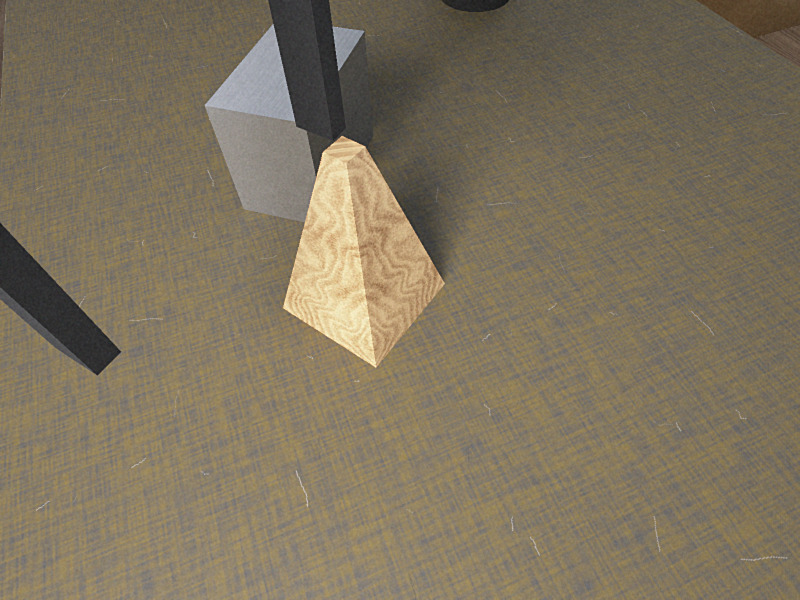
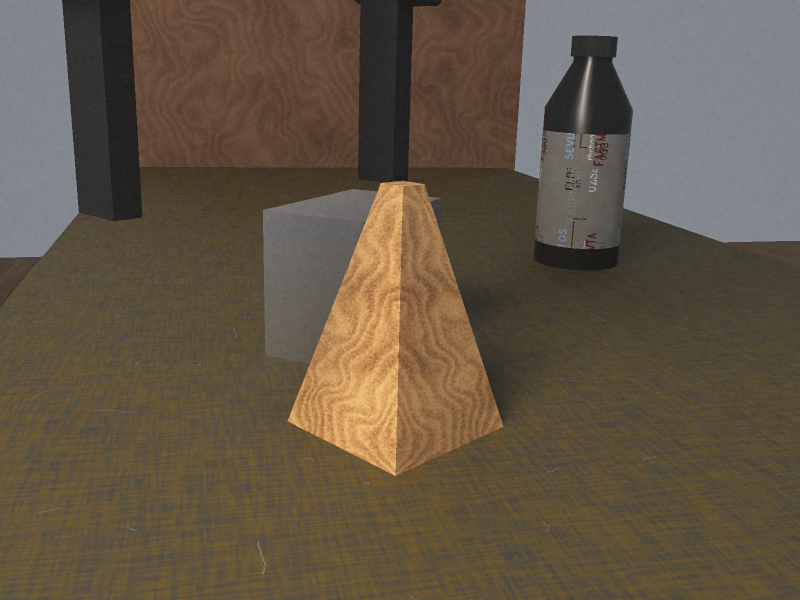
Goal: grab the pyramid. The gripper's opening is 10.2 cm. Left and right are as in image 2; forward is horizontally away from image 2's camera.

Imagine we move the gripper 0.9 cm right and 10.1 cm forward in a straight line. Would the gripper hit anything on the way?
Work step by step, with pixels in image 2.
Path of the gripper's tip: [268, 195] to [324, 161]
Height above the table: 9.0 cm to 9.0 cm
Nothing is in the way.
Answer: No
